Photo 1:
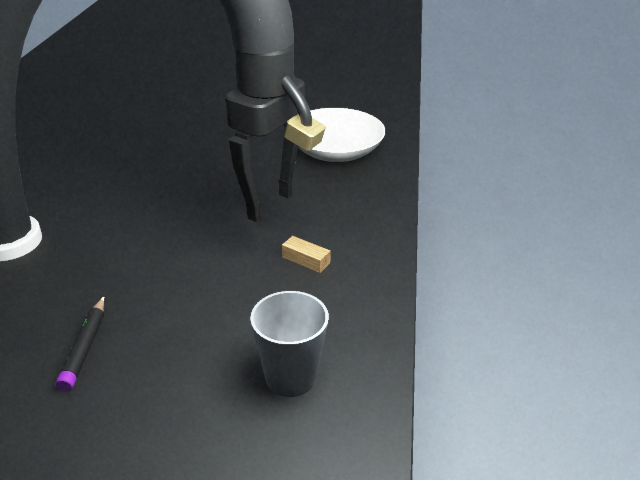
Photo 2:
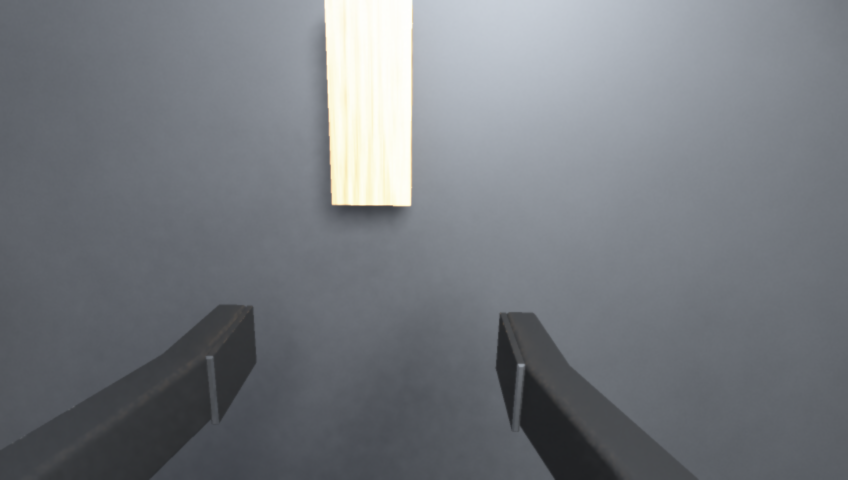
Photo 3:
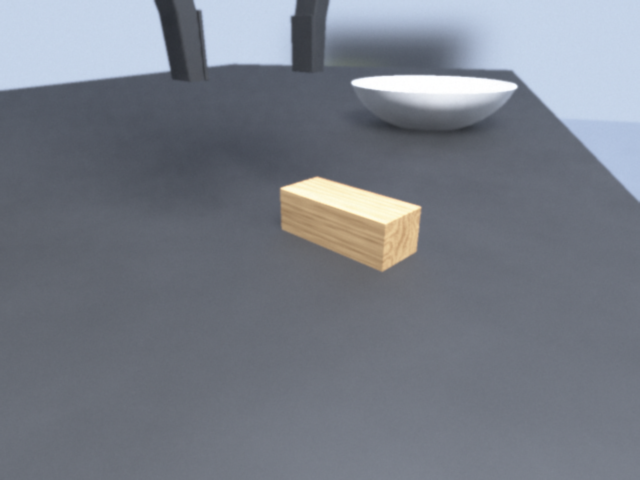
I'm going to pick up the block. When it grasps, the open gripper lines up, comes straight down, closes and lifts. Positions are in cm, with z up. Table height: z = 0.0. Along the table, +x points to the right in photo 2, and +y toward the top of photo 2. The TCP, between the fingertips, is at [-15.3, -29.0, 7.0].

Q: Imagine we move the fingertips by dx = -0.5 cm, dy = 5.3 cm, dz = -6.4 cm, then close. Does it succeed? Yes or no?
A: Yes
